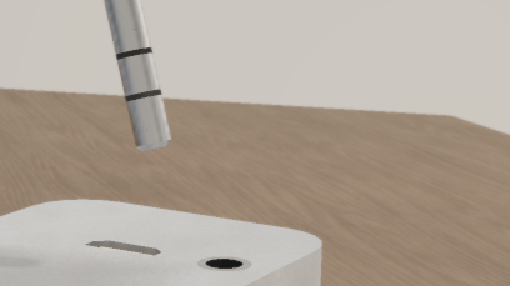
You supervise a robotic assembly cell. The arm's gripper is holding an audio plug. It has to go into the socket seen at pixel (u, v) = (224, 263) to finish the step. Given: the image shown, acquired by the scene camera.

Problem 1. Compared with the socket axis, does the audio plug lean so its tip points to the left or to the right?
Right
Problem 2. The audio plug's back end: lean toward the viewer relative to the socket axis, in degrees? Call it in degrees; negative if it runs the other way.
-12.2
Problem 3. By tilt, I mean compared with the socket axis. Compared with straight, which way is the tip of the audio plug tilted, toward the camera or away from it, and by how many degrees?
Toward the camera, 12.2°
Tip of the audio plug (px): (155, 148)
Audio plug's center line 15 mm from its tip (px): (136, 65)
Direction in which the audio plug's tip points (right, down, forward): [0.21, 0.98, 0.04]
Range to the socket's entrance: 32.3 cm
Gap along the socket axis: 21 mm
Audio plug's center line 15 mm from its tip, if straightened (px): (156, 64)
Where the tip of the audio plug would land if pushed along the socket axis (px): (153, 264)
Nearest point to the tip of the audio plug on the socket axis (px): (227, 149)
